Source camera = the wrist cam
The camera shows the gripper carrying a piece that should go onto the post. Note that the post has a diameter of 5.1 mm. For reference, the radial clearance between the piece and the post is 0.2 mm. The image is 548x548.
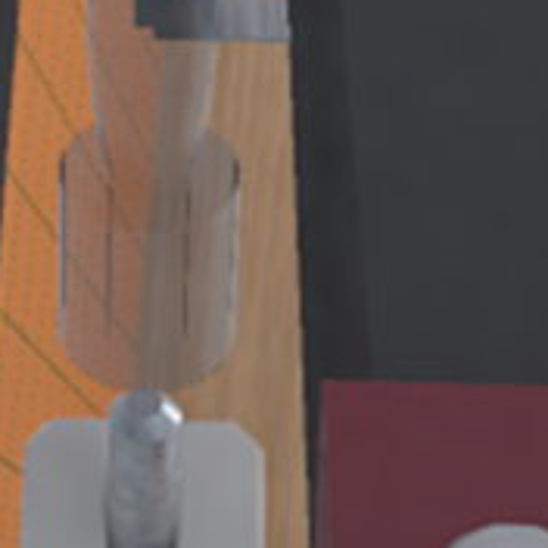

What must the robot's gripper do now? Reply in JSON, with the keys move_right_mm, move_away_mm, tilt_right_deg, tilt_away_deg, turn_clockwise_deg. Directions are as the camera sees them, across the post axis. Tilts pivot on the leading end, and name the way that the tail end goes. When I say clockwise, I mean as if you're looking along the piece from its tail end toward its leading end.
{"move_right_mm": 0.0, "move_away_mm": -0.1, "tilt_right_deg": 0, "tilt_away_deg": 0, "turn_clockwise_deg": 0}
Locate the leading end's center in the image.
(146, 331)
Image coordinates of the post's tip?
(144, 403)
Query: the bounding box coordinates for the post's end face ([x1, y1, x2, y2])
[125, 389, 163, 417]
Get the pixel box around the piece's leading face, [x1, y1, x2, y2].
[58, 270, 233, 396]
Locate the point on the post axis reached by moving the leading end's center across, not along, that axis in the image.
(145, 332)
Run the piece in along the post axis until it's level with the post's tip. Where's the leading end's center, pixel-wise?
(144, 402)
